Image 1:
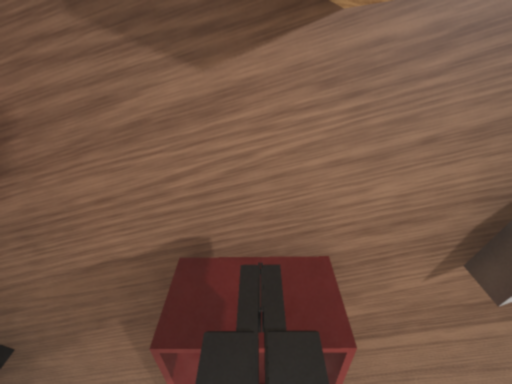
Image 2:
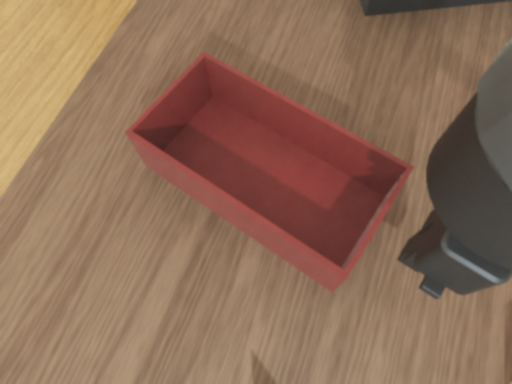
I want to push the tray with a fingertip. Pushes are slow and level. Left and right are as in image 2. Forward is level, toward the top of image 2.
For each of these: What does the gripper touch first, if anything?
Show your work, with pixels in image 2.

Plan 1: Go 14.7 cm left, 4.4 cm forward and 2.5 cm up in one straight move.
Path of the gripper's tip: (411, 256) to (203, 187)
Height above the table: 3.8 cm to 6.4 cm
After 2.5 cm, a finger hits the tray at (367, 243).
Answer: The tray
